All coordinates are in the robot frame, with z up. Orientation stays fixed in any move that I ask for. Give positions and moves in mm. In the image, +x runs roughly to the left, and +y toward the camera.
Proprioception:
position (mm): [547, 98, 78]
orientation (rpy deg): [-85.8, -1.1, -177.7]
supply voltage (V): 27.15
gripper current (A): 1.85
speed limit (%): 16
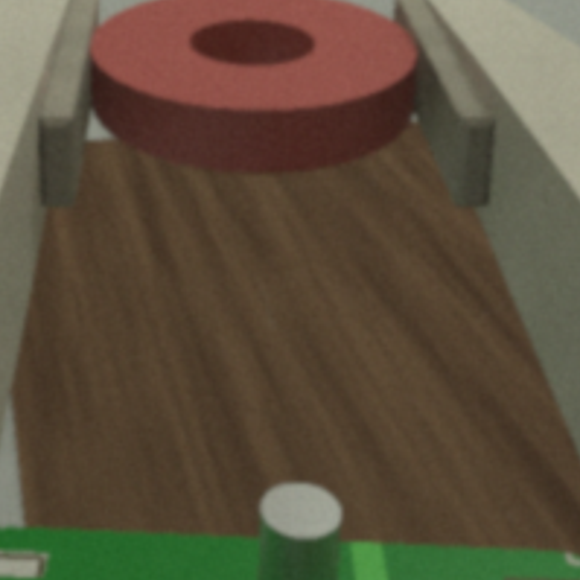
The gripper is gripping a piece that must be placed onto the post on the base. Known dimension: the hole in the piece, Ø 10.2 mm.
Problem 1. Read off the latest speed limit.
16%
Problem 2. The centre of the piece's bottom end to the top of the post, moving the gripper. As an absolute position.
[542, 99, 41]
